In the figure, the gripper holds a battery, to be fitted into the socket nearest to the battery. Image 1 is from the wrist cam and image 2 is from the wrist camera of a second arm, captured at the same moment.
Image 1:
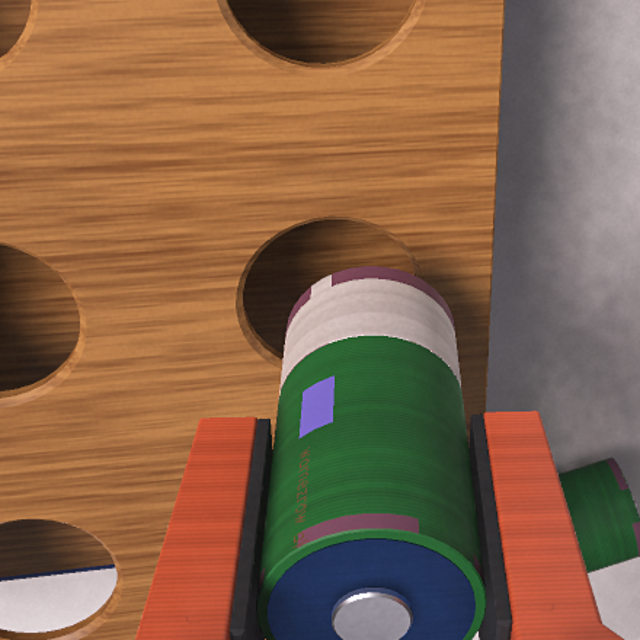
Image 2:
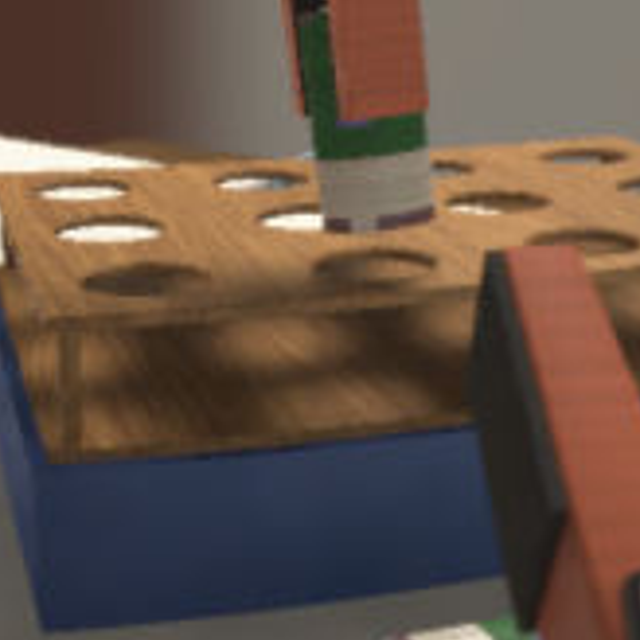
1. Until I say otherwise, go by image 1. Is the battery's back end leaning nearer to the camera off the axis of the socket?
No
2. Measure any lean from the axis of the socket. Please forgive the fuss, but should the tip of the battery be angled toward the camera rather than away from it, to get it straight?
No
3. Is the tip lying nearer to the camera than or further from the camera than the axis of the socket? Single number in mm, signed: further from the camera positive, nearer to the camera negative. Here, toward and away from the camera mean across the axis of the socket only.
1.1
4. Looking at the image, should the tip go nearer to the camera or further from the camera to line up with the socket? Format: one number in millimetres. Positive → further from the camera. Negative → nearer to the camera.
-1.1
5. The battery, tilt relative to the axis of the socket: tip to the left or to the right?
Right
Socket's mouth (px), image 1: (331,300)
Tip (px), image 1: (371,334)
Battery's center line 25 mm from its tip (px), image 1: (371,451)
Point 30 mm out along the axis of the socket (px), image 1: (350,415)
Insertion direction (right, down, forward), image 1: [-0.18, -0.41, 0.90]
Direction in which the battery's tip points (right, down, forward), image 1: [-0.06, -0.48, 0.87]
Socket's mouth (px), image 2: (374,262)
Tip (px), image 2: (379,224)
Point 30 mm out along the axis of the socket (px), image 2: (374,134)
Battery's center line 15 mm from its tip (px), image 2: (372,159)
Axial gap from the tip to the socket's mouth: 10.1 mm
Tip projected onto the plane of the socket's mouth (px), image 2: (379,267)
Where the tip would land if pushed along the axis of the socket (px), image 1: (363,300)
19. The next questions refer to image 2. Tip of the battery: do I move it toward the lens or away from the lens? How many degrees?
Away from the lens, 5°
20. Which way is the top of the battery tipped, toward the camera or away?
away
